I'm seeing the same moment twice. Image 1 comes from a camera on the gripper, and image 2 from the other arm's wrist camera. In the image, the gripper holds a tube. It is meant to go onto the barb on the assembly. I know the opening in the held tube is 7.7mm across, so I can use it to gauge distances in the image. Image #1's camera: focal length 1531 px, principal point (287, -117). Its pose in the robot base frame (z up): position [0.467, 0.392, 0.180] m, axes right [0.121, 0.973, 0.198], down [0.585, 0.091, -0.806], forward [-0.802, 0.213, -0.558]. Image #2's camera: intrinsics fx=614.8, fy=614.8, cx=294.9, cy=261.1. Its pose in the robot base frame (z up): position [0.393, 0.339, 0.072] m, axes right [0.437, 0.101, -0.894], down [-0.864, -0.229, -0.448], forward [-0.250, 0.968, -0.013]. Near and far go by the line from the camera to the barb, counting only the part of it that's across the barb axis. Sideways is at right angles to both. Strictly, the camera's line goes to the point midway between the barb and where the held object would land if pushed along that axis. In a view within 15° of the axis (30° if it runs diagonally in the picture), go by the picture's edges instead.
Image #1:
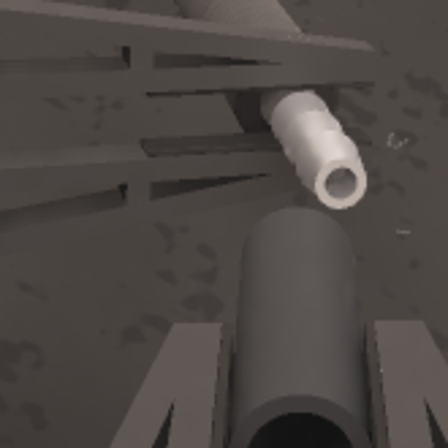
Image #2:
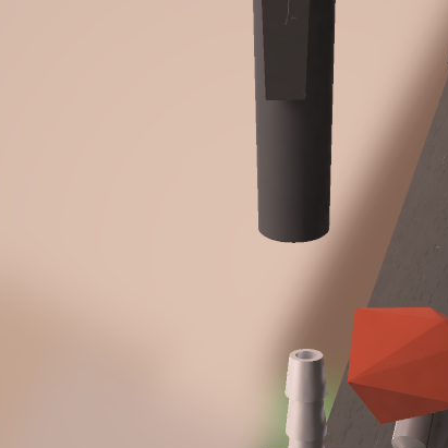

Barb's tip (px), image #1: (341, 183)
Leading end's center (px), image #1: (297, 259)
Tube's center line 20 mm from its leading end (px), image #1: (298, 364)
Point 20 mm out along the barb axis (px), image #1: (389, 258)
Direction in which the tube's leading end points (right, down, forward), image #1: [0.00, -0.17, 0.99]
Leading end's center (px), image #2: (293, 229)
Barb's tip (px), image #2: (306, 355)
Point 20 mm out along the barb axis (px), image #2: (305, 239)
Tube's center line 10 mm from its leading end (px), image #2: (293, 162)
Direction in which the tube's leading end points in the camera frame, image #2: [0.00, 0.91, 0.42]
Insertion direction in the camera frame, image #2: [0.01, 0.97, 0.23]
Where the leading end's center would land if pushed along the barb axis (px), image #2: (294, 378)
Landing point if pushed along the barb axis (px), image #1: (253, 170)
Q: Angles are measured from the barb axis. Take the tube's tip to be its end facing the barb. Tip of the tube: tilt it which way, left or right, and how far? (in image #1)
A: 10° to the left
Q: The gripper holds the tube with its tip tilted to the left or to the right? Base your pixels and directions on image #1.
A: The tip is tilted to the right.
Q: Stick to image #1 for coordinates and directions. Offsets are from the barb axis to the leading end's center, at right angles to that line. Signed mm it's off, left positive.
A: 7.5 mm
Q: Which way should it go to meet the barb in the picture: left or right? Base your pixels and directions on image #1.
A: Right
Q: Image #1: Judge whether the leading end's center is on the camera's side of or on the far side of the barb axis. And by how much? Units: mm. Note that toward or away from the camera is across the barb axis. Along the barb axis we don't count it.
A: 6.5 mm to the camera's side
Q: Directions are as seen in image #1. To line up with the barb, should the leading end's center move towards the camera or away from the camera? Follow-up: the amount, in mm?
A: 6.5 mm away
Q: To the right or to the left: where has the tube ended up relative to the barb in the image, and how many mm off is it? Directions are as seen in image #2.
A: To the left, 1.8 mm
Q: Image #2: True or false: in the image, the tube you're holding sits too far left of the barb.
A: True
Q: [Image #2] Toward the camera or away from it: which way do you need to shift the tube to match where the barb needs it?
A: Away
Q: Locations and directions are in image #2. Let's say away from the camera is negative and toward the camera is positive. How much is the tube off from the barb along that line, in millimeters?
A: +9.7 mm
